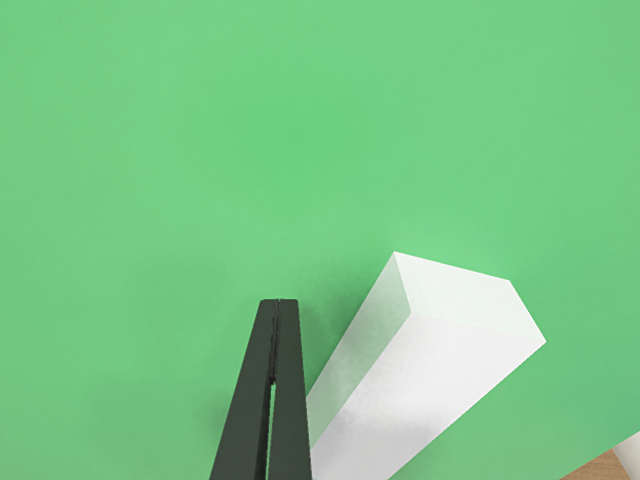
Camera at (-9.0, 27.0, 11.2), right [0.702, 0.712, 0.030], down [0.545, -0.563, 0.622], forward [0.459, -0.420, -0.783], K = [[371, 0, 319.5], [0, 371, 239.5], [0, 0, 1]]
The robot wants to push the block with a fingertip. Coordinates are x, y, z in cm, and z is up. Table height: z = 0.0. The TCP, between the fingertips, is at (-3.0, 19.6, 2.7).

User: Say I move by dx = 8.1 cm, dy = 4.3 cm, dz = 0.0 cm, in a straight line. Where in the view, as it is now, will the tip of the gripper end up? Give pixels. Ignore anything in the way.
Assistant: (508, 345)

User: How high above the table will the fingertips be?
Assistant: 2.7 cm

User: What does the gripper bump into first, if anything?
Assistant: The block

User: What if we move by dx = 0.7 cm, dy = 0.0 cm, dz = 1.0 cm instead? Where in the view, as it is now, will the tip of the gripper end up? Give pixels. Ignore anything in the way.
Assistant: (294, 337)

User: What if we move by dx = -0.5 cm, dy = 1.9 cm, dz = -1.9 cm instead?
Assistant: (308, 227)

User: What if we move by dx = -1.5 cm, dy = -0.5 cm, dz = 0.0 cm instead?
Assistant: (236, 289)

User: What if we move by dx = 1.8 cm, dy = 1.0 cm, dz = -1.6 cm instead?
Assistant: (333, 280)

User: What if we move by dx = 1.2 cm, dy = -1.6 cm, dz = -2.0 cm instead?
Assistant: (278, 299)

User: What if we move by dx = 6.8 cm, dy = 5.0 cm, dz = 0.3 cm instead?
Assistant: (514, 327)

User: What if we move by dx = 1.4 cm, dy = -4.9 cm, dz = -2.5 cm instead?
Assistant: (236, 327)
